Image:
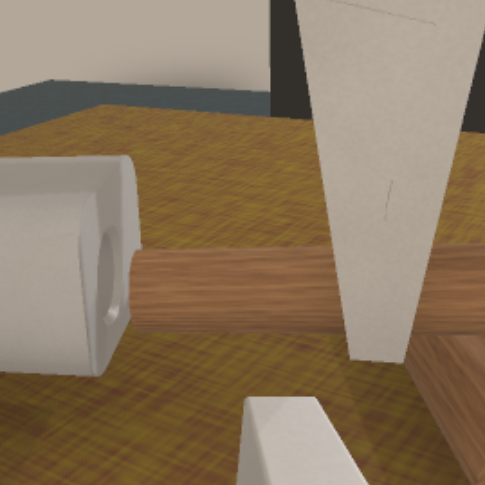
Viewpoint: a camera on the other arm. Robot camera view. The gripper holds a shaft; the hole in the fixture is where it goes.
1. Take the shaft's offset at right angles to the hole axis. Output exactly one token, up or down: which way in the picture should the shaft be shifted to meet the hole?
up
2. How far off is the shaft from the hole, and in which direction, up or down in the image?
3 mm down
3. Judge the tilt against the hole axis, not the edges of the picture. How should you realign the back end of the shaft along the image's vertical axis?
Tilt it down
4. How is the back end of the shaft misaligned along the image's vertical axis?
Tilted up
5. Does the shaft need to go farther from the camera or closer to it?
Farther from the camera, by 4 mm.
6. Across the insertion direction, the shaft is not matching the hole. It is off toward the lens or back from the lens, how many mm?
Toward the lens, 4 mm.
